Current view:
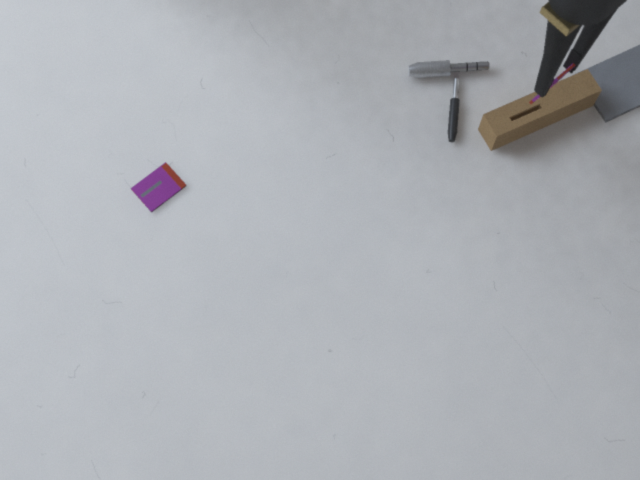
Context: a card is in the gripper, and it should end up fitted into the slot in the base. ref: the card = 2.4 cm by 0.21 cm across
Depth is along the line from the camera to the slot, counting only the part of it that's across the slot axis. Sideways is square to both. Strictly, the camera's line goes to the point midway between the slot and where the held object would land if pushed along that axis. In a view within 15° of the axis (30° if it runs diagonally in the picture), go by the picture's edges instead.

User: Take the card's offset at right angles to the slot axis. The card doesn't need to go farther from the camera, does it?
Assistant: Yes, it does.
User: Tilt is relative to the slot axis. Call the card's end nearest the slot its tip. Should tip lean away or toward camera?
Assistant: toward
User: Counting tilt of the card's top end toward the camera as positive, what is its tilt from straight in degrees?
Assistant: 3°
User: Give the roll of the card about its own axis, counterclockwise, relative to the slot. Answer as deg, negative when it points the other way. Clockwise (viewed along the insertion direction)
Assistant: 16
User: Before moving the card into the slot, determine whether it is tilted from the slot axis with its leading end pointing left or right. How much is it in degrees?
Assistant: Left, 12 degrees
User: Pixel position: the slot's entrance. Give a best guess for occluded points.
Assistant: (526, 112)
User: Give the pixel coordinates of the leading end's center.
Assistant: (541, 93)
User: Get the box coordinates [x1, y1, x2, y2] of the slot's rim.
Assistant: [510, 104, 542, 120]
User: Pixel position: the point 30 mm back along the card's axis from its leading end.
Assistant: (561, 75)
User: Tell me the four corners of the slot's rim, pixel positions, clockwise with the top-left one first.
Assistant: (510, 117), (540, 104), (542, 107), (512, 120)
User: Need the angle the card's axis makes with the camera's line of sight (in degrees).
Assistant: 33 degrees
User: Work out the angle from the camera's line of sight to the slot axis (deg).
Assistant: 32 degrees
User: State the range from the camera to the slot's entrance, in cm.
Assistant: 68.7 cm
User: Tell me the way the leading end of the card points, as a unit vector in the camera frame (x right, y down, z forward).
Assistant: [-0.18, 0.22, 0.96]
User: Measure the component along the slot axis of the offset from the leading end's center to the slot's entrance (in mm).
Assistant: 34.9 mm
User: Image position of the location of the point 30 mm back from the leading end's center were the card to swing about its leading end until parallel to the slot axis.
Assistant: (552, 69)
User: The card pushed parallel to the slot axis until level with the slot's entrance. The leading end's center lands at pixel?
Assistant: (530, 118)
